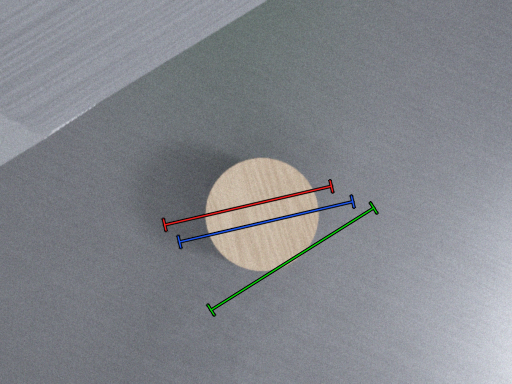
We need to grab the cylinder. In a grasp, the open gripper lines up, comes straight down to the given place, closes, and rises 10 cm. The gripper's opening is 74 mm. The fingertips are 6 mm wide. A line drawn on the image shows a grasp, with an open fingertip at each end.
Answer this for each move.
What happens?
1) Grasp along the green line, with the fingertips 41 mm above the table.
The fingers miss it, and close on air.
